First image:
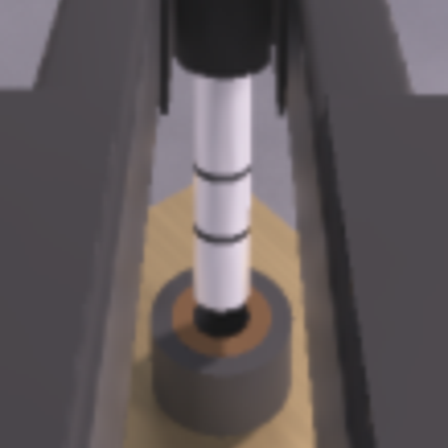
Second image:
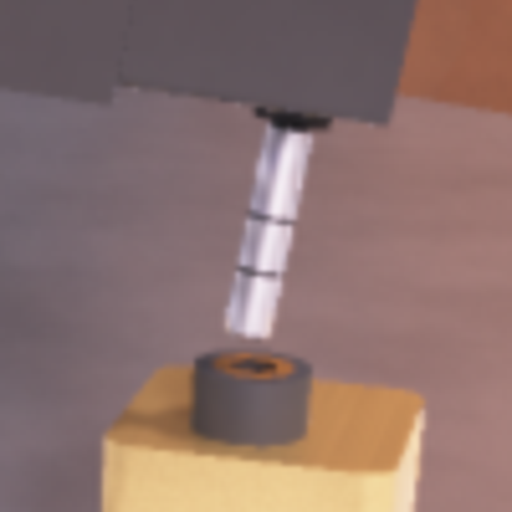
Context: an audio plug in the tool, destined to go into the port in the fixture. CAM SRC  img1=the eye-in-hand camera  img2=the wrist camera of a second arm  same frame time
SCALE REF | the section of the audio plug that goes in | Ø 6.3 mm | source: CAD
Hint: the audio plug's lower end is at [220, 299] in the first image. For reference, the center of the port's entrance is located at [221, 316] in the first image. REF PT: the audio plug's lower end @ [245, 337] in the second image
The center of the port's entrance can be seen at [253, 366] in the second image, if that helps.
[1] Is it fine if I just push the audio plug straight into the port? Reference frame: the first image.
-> No. Swing the audio plug's upper end 10 degrees to the near side, pivoting on its tip. Move the audio plug 2 mm to the far side. Then guide it straight in.

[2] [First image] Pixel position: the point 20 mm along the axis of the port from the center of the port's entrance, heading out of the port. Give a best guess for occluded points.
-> [221, 178]

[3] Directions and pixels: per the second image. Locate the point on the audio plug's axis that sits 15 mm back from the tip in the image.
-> [268, 231]

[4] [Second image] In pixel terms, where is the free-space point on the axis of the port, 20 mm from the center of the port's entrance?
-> [263, 225]

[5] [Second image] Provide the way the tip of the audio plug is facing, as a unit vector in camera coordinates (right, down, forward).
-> [-0.19, 0.94, 0.28]

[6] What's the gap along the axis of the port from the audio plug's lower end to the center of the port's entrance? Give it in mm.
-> 4 mm

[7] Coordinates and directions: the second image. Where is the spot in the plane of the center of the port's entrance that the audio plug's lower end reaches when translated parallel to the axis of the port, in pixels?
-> [243, 367]

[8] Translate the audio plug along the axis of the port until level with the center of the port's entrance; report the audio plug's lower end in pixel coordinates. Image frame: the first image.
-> [220, 328]
